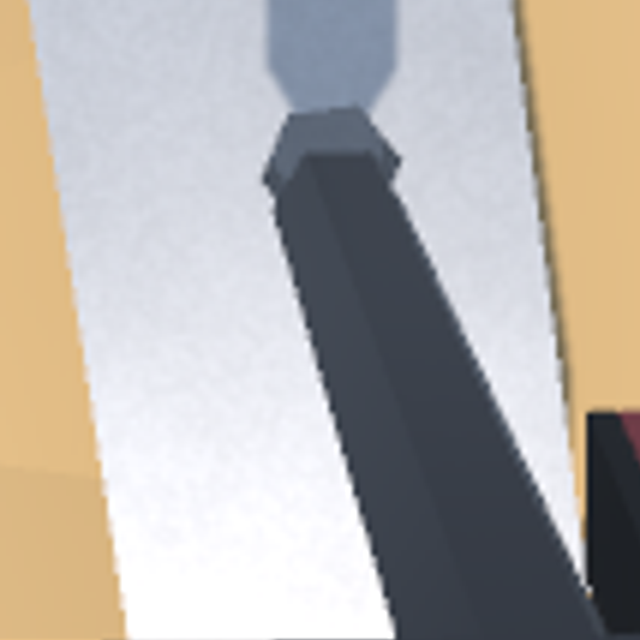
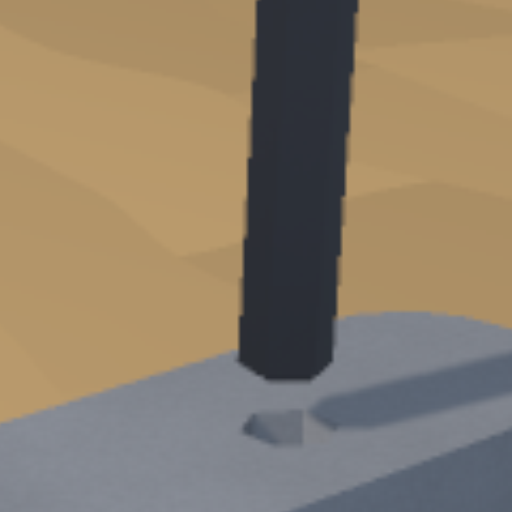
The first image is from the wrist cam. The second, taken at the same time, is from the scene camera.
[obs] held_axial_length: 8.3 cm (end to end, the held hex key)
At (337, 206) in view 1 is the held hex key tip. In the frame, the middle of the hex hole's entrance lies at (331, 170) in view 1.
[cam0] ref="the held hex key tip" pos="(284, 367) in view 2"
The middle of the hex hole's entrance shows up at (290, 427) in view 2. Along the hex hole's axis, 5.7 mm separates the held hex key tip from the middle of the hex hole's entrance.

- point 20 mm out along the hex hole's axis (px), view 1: (346, 253)
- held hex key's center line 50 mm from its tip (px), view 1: (441, 477)
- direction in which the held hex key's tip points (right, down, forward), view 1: [-0.05, -0.16, 0.99]
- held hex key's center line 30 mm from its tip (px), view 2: (306, 21)
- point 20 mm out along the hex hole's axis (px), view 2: (296, 203)
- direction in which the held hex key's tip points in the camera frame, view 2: [-0.01, 0.92, 0.39]
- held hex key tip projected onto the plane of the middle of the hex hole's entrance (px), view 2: (283, 430)
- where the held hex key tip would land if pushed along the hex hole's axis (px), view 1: (333, 183)

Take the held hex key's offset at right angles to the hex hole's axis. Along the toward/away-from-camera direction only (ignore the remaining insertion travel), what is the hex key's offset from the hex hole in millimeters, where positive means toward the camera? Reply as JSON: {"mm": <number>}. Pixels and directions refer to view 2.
{"mm": 0.6}

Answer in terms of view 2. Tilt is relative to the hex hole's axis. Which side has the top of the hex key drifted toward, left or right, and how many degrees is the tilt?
Right, 2°

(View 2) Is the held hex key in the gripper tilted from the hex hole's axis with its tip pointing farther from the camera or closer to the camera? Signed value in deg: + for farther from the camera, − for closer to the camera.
+2

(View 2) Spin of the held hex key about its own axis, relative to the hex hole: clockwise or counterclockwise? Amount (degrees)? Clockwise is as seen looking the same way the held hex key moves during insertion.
clockwise, 8°

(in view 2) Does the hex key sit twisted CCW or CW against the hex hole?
It sits twisted 8° CW.

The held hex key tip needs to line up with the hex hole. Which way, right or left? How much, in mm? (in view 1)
left, 0.1 mm
